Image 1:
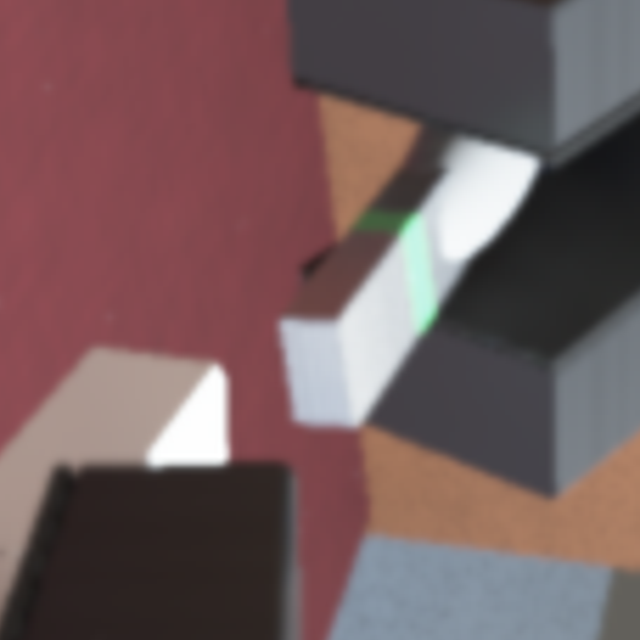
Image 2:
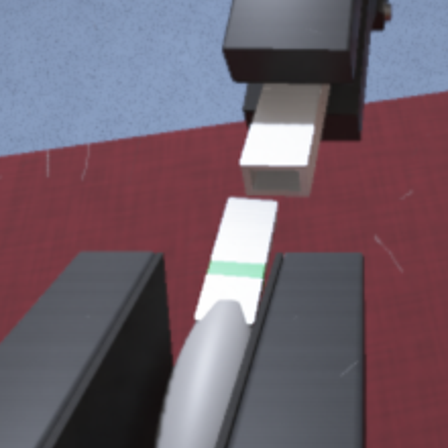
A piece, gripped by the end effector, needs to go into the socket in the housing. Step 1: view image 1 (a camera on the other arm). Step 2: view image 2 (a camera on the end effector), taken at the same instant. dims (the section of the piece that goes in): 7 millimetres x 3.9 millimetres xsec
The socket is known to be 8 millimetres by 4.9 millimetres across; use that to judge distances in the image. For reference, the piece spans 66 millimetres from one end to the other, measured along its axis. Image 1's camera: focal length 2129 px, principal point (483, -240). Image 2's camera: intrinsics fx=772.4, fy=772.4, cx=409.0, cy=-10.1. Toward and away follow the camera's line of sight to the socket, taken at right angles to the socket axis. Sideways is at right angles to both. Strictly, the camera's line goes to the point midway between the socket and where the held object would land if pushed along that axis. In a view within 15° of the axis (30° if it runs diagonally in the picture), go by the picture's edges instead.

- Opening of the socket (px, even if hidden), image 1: (160, 442)
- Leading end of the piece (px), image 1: (317, 373)
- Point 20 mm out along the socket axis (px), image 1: (285, 274)
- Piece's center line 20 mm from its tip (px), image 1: (429, 218)
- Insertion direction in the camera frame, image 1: [-0.26, 0.23, -0.94]
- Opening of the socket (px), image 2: (275, 180)
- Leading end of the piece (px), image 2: (253, 208)
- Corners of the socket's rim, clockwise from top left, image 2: (249, 169), (298, 170), (301, 191), (252, 190)
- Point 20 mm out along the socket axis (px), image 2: (249, 288)
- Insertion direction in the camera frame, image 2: [0.04, -0.56, 0.83]
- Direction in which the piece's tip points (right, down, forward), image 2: [0.01, -0.52, 0.86]
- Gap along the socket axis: 10.4 mm
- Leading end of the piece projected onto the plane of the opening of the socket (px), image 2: (266, 156)
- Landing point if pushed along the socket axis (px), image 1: (254, 469)
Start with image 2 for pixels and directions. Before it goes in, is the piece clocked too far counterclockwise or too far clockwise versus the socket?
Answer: clockwise
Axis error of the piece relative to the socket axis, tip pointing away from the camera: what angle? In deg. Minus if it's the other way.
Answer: 3
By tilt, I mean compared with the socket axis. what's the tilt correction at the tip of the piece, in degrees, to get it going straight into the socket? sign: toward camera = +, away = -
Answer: +3°
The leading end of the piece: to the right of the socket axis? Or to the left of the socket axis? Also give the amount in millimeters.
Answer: 2.2 mm left
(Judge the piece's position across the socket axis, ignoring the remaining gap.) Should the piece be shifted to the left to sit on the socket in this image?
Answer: No
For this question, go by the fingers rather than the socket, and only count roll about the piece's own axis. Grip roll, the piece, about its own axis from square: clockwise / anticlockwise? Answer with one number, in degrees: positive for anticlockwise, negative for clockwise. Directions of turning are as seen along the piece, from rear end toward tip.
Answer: -6
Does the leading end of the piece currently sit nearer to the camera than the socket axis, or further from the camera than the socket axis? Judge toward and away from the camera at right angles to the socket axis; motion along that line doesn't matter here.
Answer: Nearer
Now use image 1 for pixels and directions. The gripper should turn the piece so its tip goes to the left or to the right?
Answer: So the tip goes to the right.
